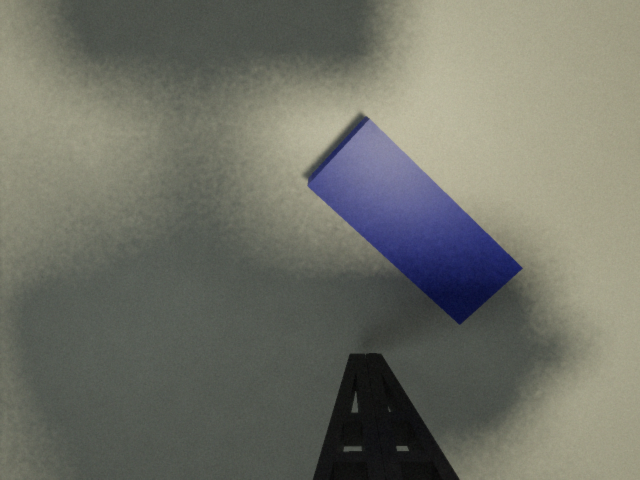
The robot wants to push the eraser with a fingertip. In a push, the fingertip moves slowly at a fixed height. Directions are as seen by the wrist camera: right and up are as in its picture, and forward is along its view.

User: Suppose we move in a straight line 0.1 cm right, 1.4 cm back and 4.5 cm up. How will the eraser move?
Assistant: It slides, and turns clockwise by about 25° (seen from above).

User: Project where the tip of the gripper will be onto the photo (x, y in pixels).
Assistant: [374, 190]

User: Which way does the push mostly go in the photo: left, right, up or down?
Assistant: up

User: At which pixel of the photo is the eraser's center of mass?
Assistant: [413, 221]
